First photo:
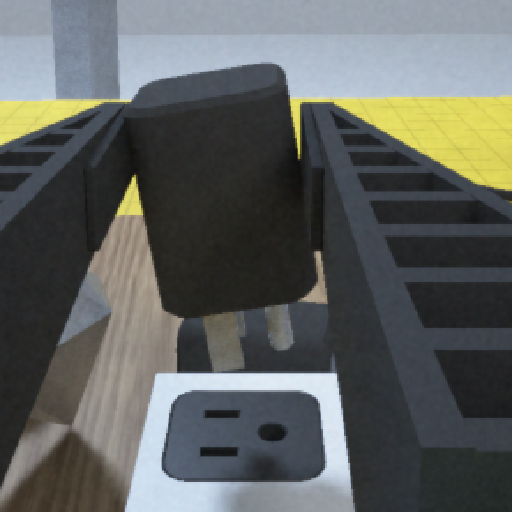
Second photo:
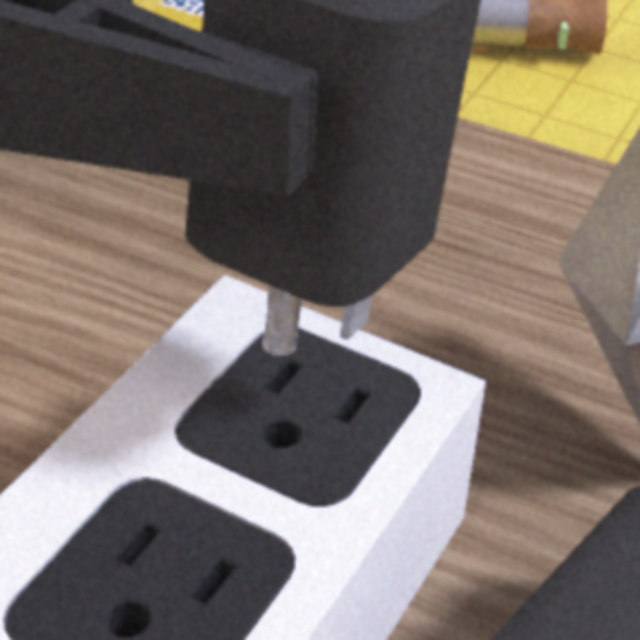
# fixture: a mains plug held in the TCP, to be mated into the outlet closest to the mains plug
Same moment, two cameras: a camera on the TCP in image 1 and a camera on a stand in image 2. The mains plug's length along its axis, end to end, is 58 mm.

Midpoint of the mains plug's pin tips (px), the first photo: (254, 349)
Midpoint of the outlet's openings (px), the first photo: (244, 432)
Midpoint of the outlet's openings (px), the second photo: (301, 409)
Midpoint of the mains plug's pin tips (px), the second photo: (299, 330)
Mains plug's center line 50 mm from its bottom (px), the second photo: (344, 11)
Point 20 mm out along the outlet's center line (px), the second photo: (304, 316)
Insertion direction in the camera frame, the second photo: [-0.07, 0.76, 0.65]
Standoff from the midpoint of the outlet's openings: 19.0 mm
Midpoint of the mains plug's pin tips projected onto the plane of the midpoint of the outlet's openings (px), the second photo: (296, 419)
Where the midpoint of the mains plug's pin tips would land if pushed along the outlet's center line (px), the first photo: (255, 430)

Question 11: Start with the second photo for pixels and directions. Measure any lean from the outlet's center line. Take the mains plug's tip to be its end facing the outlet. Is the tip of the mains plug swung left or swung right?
It's swung left.

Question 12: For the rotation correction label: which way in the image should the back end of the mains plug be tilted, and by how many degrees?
Left, 5°

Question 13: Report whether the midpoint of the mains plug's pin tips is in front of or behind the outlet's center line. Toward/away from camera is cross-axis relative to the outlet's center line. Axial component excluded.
In front

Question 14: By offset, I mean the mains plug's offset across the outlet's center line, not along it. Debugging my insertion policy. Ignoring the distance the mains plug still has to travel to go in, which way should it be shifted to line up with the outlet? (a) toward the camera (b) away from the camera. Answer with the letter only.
b

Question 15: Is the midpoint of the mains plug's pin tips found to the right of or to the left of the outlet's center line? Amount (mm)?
Left, 0.6 mm

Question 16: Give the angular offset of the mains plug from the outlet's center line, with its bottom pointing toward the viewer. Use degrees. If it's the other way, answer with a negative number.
8

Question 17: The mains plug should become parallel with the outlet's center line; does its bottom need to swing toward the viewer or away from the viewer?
Away
